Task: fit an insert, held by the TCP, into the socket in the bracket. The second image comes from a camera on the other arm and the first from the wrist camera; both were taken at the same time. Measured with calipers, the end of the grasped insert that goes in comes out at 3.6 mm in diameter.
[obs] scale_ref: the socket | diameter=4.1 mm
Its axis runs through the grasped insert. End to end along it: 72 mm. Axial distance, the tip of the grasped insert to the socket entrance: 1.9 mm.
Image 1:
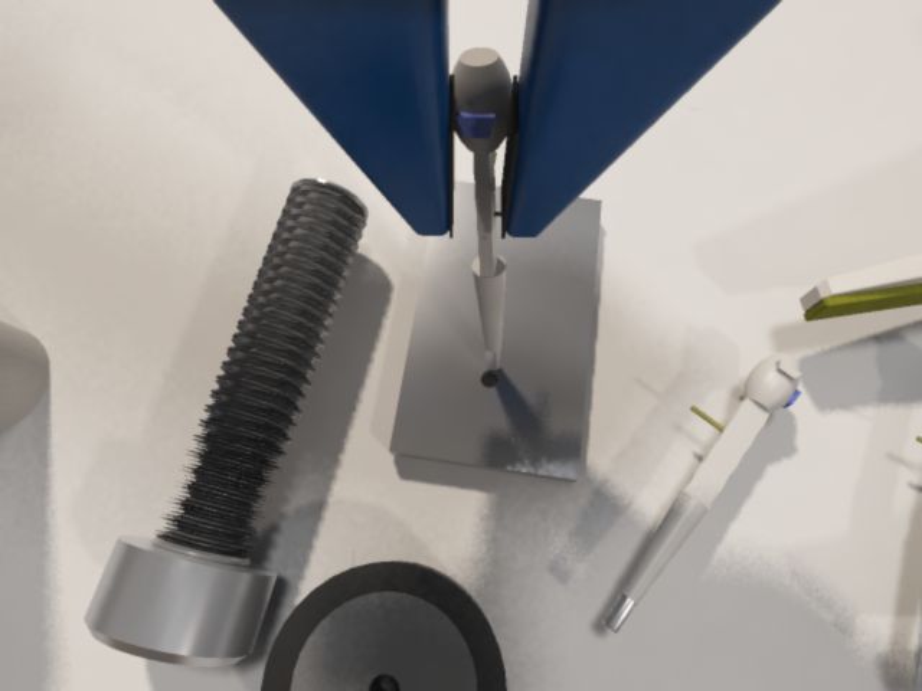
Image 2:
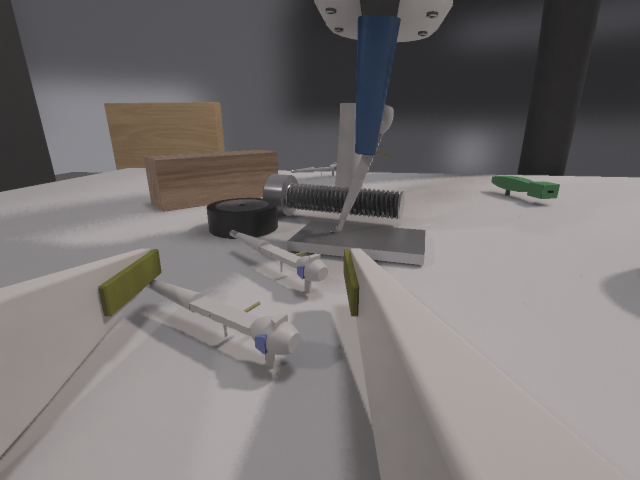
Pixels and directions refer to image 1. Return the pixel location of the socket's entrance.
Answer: [489, 379]
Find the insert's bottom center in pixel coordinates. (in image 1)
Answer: [493, 364]
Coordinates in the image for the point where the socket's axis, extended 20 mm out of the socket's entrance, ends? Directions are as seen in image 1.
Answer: [494, 352]
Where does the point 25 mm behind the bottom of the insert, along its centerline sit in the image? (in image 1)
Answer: [490, 289]
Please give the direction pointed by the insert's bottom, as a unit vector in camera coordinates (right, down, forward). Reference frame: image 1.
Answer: [0.07, 0.63, 0.78]
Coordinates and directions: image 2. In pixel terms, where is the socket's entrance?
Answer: [333, 232]
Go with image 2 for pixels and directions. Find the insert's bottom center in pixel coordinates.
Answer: [338, 229]
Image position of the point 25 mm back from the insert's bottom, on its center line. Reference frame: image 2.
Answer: [354, 189]
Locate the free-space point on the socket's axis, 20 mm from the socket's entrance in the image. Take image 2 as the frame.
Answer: [333, 198]
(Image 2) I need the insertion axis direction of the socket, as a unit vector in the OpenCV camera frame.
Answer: [0.00, 0.95, 0.33]
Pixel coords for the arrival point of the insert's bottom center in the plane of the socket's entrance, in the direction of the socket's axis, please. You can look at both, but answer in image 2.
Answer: [338, 232]
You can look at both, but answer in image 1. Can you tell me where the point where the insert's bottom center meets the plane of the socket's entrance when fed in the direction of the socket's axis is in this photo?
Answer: [493, 366]
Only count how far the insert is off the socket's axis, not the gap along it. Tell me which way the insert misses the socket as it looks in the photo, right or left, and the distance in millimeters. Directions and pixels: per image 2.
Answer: Right, 3.0 millimeters
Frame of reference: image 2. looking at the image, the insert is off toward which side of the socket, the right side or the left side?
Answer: the right side
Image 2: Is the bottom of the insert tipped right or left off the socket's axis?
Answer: Left
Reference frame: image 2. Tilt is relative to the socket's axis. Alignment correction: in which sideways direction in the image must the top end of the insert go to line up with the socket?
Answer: Left
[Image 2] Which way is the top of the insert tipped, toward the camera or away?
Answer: away
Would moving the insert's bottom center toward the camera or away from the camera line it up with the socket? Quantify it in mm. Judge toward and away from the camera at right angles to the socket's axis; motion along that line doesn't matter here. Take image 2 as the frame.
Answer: 1.2 mm away
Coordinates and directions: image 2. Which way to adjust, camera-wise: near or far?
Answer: Far.
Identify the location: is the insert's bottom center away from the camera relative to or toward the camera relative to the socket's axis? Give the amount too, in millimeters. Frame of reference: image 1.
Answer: 3.2 mm away
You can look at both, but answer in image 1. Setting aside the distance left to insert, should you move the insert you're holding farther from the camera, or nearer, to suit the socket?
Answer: Nearer
